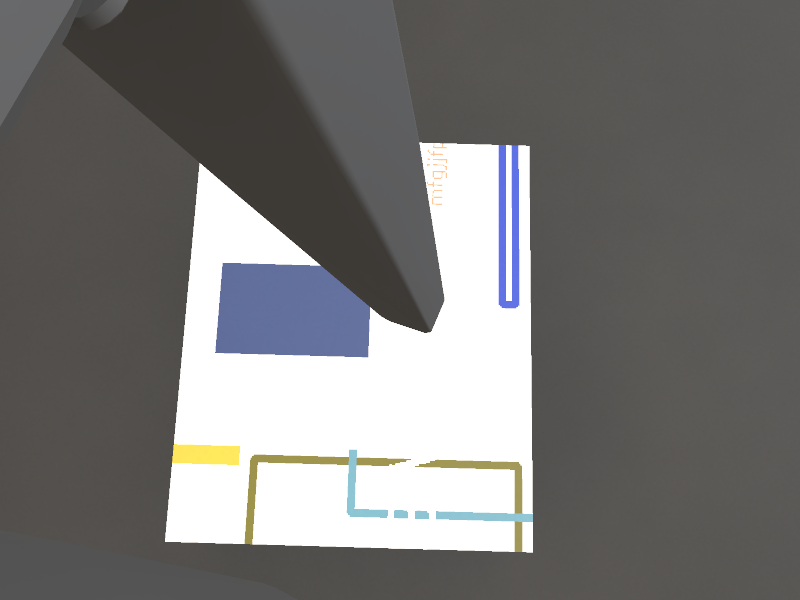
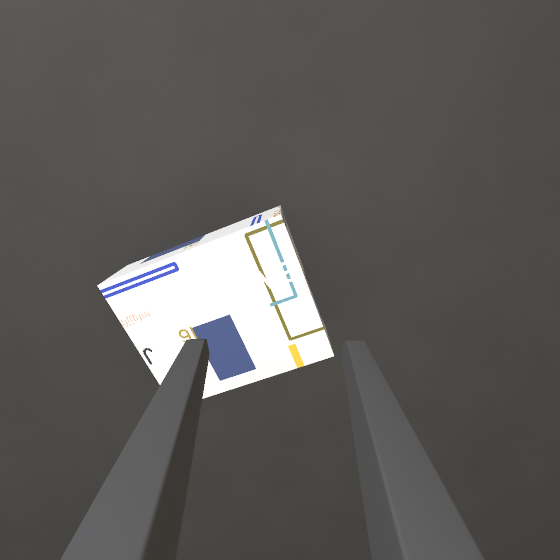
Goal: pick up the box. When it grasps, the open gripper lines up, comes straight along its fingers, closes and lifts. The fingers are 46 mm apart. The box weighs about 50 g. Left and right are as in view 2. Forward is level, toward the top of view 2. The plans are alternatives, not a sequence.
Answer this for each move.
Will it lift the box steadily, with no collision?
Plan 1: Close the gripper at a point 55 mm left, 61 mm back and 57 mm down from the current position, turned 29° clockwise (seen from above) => No.
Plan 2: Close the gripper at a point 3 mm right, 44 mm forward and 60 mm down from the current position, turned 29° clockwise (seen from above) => No.
